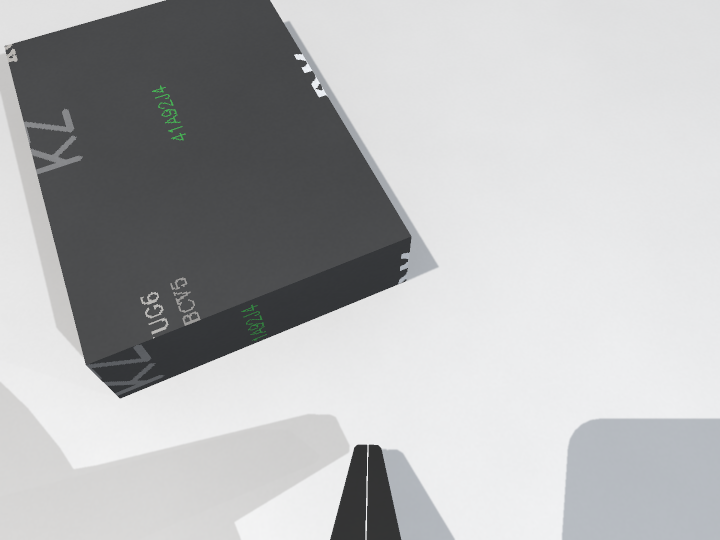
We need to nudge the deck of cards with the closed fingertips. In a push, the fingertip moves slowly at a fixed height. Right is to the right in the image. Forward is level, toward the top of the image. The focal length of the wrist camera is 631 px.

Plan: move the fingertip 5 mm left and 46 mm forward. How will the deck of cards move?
It slides, and turns counterclockwise by about 10° (seen from above).

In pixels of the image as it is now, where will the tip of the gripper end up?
(341, 245)
